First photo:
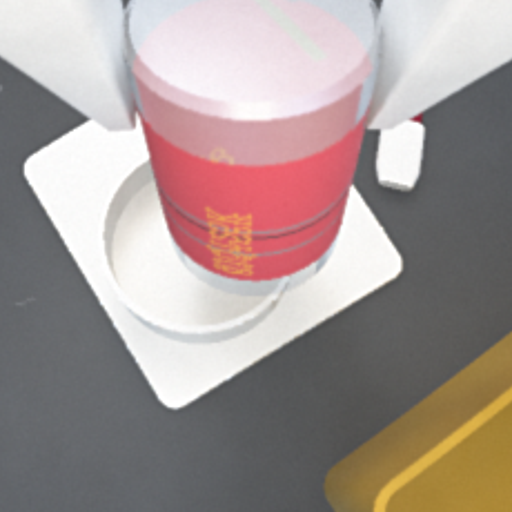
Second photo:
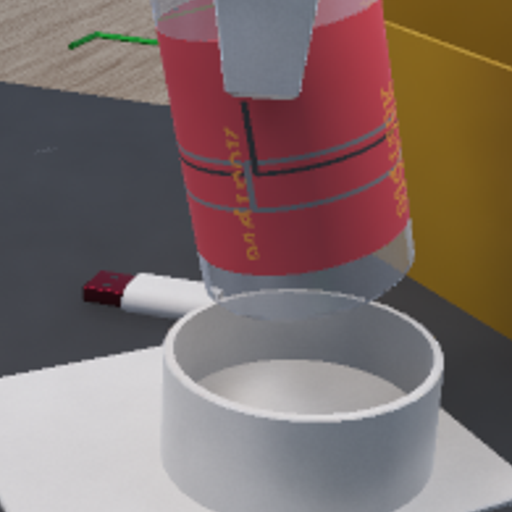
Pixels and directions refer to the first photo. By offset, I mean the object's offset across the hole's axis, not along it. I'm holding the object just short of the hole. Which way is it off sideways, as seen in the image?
Right.
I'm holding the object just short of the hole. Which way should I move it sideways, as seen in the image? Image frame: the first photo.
Left.
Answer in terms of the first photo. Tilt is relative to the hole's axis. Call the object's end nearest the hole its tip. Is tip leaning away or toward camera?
toward
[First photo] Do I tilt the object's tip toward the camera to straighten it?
No.
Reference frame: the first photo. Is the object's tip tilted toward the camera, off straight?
Yes.
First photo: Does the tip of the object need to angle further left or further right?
Further left
